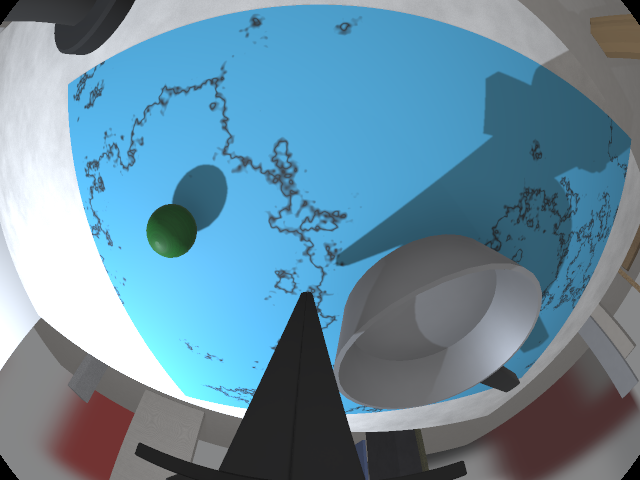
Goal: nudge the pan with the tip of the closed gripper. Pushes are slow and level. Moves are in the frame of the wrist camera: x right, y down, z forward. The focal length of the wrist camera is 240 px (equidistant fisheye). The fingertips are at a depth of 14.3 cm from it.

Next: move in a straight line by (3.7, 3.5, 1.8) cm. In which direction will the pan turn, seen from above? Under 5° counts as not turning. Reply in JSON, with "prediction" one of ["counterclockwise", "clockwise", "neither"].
{"prediction": "counterclockwise"}

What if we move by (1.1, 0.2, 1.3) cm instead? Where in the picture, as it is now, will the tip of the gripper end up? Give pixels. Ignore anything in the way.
(325, 293)

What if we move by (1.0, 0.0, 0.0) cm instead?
(323, 295)

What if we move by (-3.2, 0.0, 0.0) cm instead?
(256, 294)

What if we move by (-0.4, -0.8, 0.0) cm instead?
(301, 282)

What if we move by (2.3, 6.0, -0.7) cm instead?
(343, 384)
